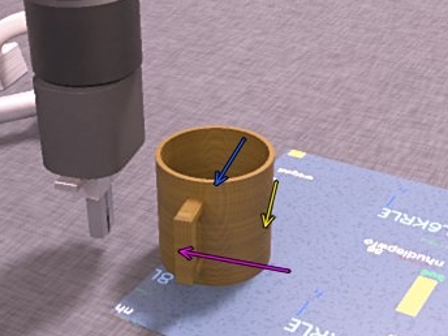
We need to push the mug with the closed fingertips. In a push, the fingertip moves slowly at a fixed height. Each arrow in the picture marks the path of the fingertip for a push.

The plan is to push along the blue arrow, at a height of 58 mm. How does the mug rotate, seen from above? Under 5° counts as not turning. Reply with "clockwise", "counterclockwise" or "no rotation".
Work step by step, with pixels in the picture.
The push goes from (244, 139) to (216, 183).
In the picture, it goes mostly down.
The center of mass is at (212, 216). Projected to the push's height, it's at (212, 190).
The push's line passes through the center of mass.
Pushing down, through the center of mass, slides it with almost no turn.
Answer: no rotation
